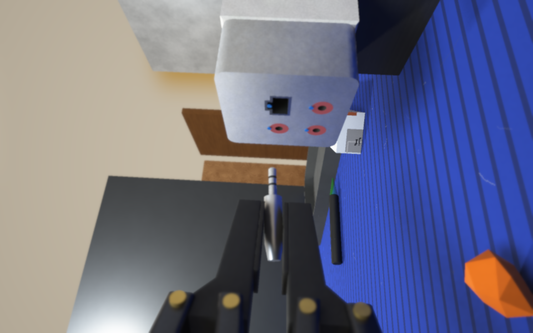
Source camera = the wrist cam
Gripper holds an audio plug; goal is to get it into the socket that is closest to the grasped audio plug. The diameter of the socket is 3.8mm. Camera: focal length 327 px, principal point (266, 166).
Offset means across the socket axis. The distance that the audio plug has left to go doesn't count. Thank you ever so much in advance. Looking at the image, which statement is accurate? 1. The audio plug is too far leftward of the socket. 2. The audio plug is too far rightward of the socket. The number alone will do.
1
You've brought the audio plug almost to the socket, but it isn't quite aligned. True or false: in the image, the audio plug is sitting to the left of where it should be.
True
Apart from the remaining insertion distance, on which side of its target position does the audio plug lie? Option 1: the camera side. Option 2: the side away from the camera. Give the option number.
1
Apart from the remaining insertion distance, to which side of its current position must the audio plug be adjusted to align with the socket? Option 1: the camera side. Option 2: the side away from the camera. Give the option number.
2
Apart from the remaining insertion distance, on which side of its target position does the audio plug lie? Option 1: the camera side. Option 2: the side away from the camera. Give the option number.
1
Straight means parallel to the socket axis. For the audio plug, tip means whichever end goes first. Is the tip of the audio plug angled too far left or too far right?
Too far left
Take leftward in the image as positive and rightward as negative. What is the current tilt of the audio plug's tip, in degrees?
4°
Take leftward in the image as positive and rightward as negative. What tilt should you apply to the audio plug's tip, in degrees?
-4°
